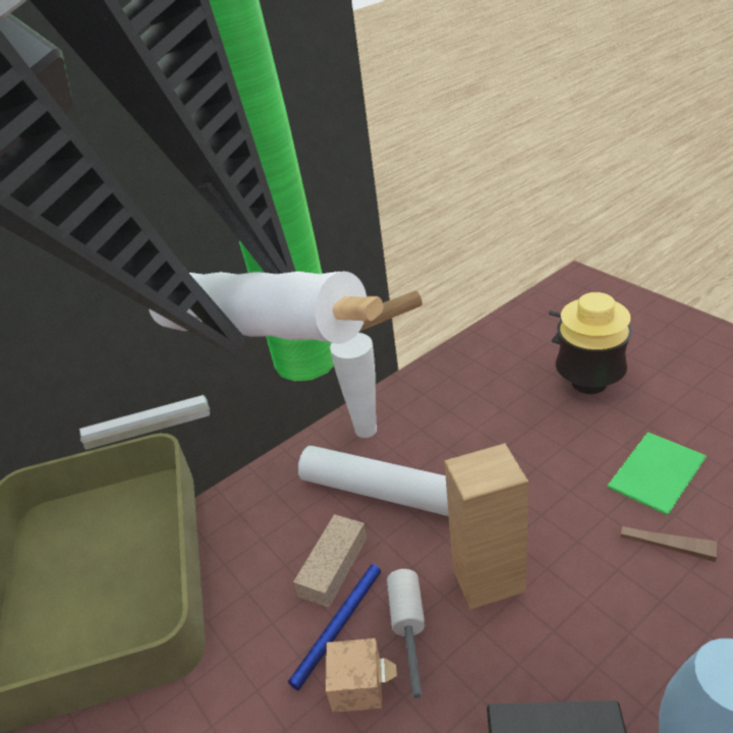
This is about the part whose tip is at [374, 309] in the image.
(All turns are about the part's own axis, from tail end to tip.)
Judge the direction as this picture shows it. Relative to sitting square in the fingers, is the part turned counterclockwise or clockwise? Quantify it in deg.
17.2 degrees clockwise

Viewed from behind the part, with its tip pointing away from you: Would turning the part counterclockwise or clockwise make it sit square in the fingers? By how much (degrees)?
17.2 degrees clockwise

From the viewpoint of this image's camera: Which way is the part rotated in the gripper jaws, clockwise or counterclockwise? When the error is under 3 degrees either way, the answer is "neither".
clockwise
